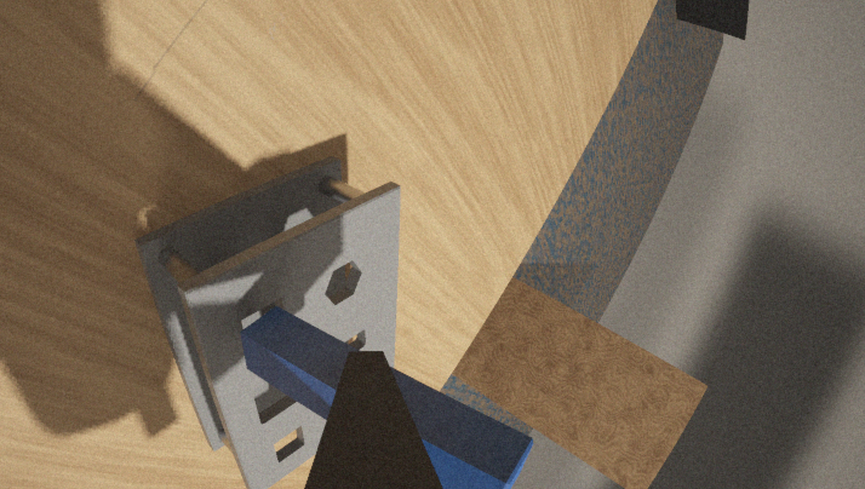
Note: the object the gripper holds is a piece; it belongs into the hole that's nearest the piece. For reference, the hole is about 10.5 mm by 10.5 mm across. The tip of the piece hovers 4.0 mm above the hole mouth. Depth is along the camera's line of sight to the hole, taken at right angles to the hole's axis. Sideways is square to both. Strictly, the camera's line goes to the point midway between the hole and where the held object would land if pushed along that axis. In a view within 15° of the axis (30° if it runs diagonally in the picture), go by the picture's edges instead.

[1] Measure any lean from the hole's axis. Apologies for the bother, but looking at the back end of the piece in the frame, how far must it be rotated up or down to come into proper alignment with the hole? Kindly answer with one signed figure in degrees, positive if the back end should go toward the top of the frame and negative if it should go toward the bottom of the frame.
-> -8.7°

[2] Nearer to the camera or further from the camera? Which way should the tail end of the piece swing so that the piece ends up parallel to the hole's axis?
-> nearer
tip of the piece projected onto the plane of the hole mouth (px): [248, 326]
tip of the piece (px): [259, 336]
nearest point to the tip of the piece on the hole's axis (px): [277, 337]
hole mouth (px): [266, 328]

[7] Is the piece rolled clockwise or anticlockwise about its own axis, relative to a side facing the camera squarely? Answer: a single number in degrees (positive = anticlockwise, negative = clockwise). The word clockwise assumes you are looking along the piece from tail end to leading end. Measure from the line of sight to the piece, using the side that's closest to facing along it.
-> -35.1

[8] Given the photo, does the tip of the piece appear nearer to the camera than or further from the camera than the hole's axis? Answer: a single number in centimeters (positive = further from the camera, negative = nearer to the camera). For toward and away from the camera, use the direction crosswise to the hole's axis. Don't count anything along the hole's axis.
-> -0.5

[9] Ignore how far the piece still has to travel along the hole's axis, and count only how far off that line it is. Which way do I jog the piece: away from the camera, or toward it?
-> away
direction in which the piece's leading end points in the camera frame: [-0.80, -0.36, 0.49]
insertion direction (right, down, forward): [-0.68, -0.43, 0.60]
